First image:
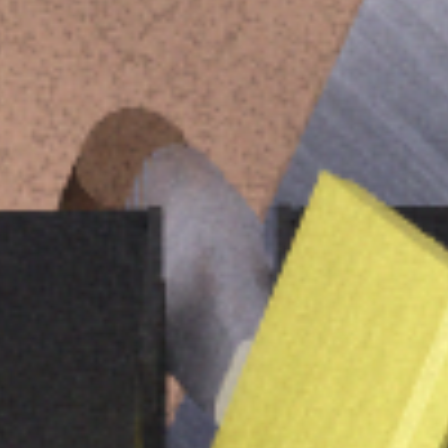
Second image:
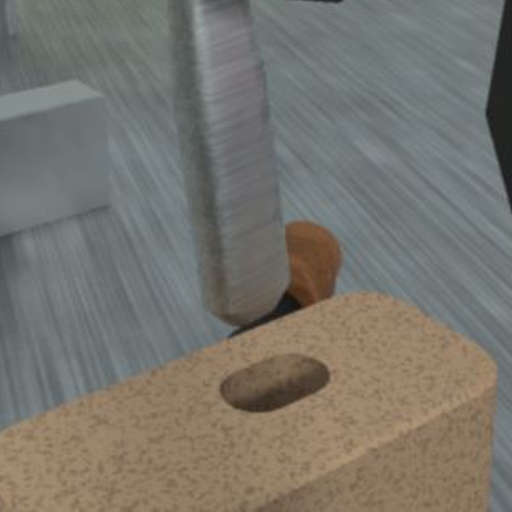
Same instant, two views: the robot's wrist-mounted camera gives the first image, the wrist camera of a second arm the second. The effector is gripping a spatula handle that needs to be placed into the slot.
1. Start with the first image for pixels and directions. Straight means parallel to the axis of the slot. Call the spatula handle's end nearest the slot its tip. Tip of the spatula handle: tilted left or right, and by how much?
Left by 5°
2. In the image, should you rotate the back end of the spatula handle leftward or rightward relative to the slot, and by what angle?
Leftward, 5°
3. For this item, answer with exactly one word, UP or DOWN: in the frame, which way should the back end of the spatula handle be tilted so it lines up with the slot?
DOWN
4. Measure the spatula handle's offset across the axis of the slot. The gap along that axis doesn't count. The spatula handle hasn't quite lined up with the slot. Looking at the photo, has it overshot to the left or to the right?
It has overshot to the right.
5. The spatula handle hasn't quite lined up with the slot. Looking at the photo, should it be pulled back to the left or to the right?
It should be pulled back to the left.
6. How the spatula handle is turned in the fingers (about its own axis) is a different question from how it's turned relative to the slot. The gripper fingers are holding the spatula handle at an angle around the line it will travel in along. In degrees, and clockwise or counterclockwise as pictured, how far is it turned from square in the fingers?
22 degrees, clockwise
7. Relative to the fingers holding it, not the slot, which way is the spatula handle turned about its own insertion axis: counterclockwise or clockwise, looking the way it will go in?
Clockwise
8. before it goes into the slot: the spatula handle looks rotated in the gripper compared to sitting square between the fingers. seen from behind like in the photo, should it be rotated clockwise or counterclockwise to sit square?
counterclockwise
